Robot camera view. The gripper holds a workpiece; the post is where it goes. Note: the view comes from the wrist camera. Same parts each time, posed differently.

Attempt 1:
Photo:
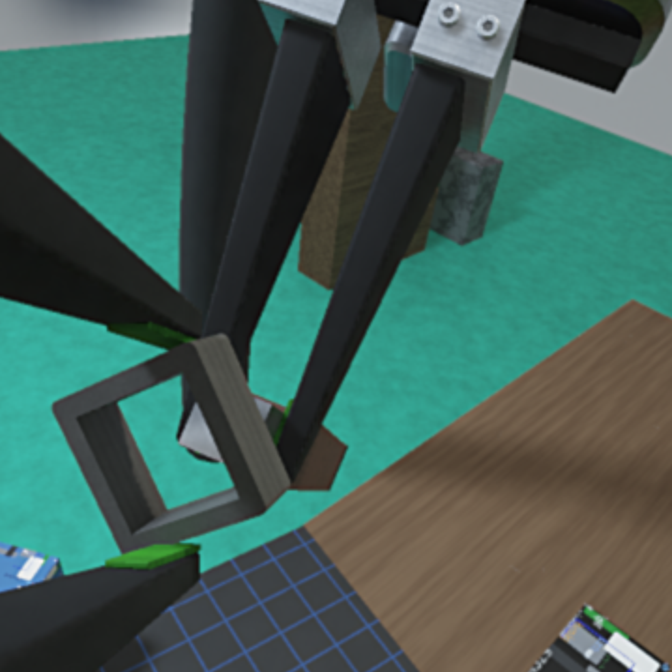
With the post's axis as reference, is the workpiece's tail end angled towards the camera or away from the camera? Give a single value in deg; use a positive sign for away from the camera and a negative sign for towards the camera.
+4

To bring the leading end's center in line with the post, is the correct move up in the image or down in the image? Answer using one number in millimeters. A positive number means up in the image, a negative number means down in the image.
+4.8

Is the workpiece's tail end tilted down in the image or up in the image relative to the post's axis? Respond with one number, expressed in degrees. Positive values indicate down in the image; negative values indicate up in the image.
+22

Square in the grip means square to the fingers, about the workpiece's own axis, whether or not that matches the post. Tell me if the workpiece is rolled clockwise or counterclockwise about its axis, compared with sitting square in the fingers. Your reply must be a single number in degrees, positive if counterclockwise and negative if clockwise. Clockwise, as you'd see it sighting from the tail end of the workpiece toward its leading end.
+19
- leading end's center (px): (191, 438)
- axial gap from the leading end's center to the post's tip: 8.2 mm

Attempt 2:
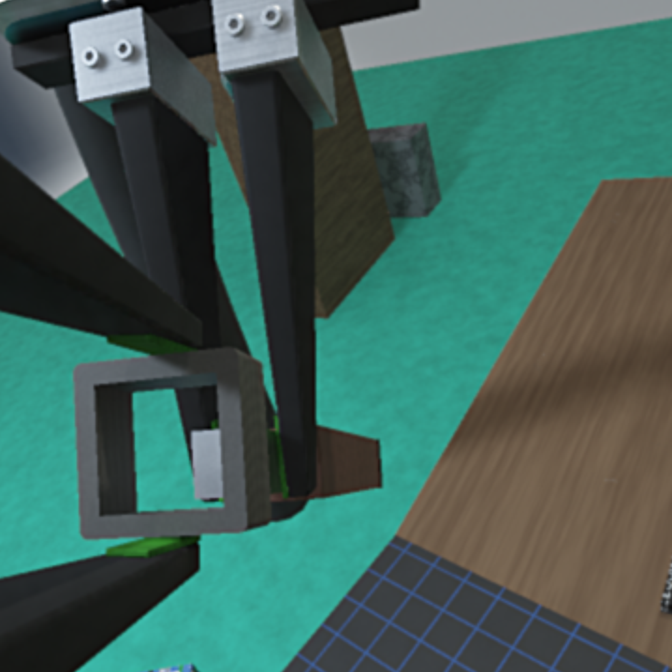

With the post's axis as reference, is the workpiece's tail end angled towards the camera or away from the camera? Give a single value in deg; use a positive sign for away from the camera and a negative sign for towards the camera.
0

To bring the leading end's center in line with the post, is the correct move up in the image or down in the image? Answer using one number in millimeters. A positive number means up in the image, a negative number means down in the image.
-2.9

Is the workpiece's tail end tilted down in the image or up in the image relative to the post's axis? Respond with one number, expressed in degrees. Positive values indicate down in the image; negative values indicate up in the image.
0

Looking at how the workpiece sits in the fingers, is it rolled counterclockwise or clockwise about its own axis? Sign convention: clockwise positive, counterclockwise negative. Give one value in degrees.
-4
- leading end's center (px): (190, 447)
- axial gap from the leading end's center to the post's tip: 16.8 mm

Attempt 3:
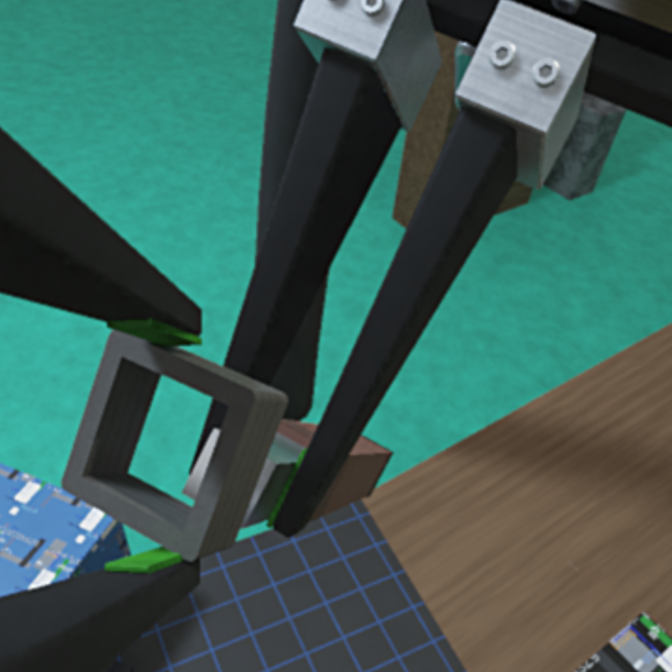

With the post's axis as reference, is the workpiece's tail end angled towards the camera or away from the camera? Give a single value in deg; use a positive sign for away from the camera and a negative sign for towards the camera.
+9

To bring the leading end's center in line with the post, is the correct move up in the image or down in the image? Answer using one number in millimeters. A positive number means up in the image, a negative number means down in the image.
-7.6

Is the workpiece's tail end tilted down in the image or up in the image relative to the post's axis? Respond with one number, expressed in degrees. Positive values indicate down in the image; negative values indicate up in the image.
+1

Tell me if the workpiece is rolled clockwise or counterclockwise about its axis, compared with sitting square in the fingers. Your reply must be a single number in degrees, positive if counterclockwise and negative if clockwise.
-23
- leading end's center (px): (193, 441)
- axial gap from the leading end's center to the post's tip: 5.5 mm

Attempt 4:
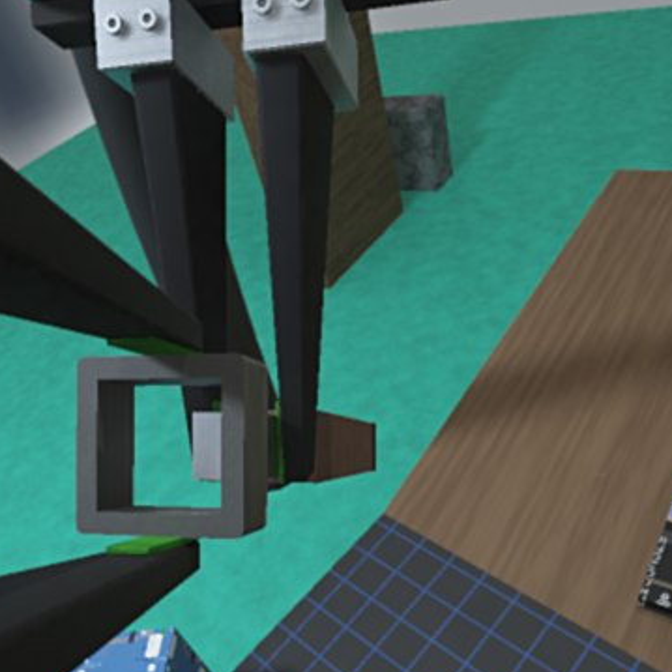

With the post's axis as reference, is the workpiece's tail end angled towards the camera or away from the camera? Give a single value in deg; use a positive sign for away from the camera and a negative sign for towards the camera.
0

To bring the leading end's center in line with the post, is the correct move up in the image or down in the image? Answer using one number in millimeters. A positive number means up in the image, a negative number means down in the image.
0.0

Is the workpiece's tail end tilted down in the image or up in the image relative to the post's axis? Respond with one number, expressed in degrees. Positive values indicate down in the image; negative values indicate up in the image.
0

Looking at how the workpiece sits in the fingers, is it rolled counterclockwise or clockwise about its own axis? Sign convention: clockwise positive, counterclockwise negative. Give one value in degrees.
0
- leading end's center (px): (189, 446)
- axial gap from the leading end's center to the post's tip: 17.9 mm

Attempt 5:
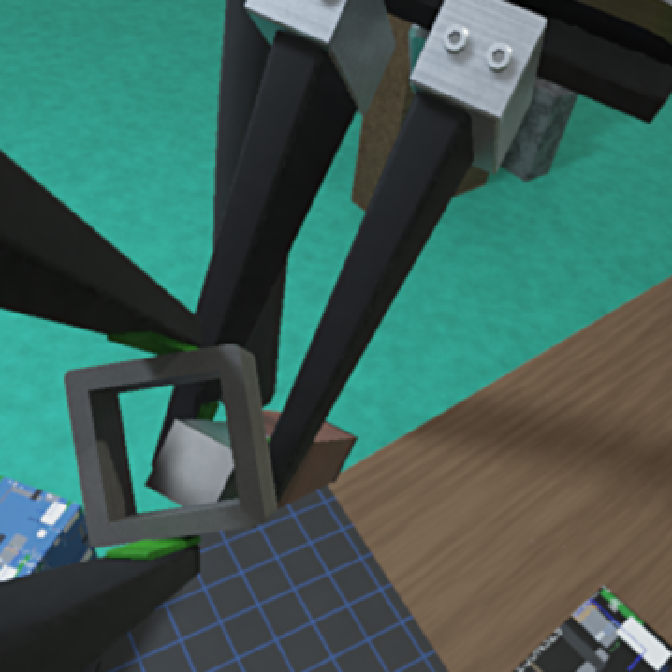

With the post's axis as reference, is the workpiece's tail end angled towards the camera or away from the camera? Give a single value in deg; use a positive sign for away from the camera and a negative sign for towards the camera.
-5

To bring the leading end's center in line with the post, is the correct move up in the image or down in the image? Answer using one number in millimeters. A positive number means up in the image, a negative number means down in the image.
-5.0

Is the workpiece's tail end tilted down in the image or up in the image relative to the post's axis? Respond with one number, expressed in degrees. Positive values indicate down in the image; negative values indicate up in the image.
+1

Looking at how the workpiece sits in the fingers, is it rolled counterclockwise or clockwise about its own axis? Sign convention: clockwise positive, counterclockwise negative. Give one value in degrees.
-9
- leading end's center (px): (186, 444)
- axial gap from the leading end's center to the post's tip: 3.1 mm

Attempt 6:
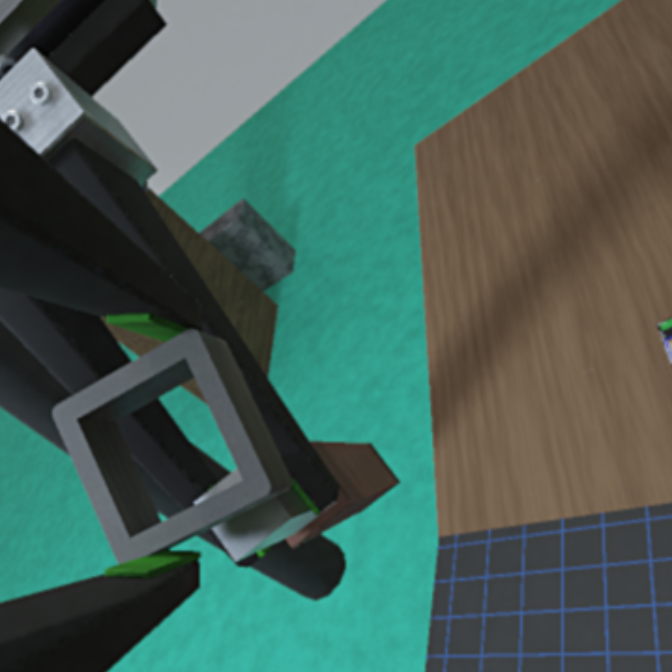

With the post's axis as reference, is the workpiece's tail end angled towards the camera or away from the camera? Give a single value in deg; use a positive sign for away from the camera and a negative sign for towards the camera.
0

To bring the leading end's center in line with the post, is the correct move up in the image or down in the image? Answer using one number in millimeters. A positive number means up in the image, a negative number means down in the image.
-13.7

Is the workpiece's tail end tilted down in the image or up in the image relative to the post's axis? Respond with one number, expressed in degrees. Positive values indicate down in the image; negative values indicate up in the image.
+1

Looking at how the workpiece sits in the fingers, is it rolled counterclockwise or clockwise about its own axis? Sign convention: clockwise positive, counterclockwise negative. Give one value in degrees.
-27
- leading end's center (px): (190, 448)
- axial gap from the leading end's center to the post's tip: 7.7 mm

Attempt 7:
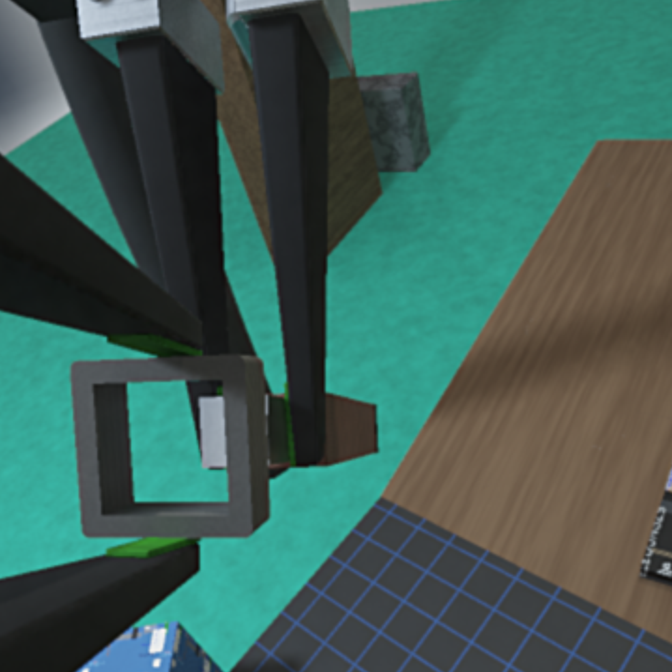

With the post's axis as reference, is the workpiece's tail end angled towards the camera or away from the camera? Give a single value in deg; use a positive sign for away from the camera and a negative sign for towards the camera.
-3

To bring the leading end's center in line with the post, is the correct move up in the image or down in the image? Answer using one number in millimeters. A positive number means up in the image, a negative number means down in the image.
+1.8

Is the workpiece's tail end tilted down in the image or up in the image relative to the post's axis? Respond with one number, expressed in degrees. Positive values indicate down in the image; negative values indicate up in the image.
+5

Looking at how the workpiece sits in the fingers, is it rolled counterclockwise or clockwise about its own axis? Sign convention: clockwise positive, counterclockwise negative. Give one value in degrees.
-1
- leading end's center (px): (188, 441)
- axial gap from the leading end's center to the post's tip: 13.0 mm

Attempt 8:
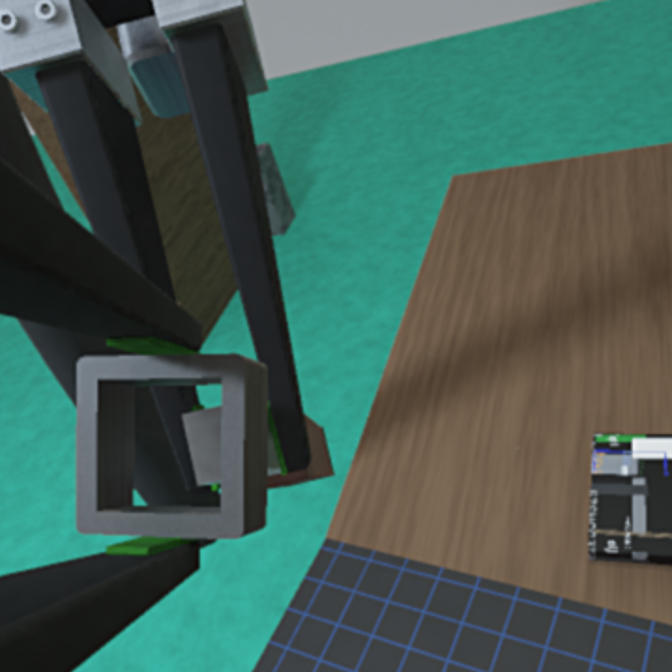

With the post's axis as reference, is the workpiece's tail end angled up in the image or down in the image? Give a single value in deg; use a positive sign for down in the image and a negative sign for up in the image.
+2

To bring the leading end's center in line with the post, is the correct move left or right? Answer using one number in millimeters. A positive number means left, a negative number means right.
-5.3

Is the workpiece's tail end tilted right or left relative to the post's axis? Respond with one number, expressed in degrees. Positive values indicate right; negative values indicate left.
-9

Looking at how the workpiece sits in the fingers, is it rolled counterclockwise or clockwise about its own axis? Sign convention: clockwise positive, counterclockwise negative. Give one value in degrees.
0
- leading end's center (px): (189, 446)

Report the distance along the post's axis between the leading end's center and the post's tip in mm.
Can't tell exactly from nearly end-on: about 0 to 12 mm. A look from the side would settle it.
